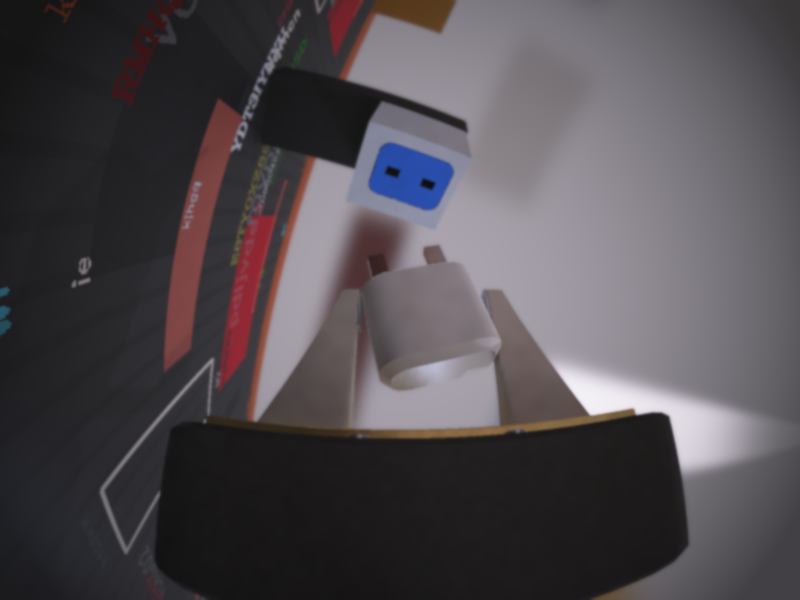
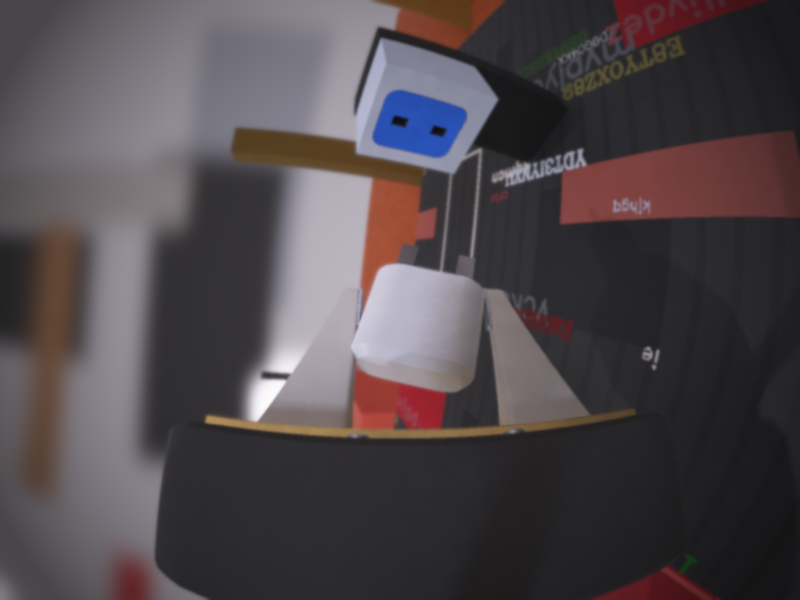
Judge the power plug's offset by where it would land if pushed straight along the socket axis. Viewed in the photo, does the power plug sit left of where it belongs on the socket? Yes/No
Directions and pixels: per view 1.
No
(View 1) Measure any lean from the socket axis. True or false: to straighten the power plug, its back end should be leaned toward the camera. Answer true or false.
true
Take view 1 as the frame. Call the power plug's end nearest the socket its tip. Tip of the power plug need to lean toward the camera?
No
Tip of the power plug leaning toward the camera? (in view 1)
Yes
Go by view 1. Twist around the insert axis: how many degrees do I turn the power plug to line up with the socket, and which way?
18°, clockwise
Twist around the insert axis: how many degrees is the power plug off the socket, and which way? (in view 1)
18°, counterclockwise
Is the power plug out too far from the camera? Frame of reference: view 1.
No
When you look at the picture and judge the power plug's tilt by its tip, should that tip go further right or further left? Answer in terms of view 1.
The tip should go further right.
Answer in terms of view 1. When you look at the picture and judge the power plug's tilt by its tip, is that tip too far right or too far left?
The tip is too far left.
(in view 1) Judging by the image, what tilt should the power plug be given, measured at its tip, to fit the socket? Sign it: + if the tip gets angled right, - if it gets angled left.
20°
